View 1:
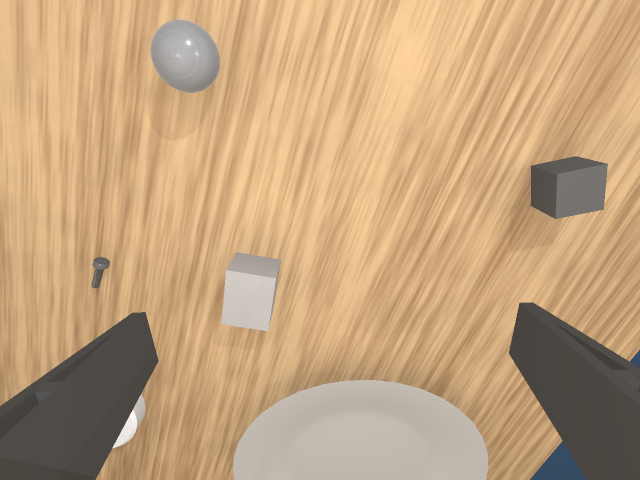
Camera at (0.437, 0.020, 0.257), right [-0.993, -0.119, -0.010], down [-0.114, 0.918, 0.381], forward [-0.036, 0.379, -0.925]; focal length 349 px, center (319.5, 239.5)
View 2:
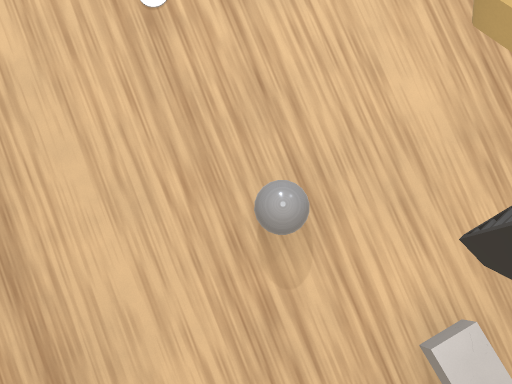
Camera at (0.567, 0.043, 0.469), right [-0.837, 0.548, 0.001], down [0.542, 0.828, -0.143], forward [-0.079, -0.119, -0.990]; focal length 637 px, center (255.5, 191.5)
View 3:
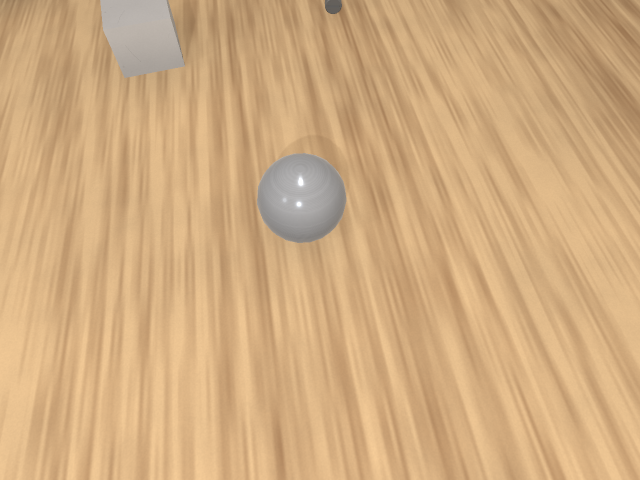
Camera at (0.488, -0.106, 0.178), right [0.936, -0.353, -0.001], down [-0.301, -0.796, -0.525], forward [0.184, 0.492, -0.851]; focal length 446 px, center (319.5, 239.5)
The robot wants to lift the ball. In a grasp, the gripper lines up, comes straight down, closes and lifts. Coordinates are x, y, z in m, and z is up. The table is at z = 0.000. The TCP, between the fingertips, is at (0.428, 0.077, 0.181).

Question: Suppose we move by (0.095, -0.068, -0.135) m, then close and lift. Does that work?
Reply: No.

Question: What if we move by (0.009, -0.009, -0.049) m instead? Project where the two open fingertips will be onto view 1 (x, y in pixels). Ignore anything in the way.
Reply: (185, 233) and (433, 225)

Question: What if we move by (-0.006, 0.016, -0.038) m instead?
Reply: (216, 309) and (465, 302)

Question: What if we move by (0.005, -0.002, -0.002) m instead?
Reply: (134, 323) and (493, 315)

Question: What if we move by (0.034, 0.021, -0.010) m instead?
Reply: (59, 361) and (365, 354)
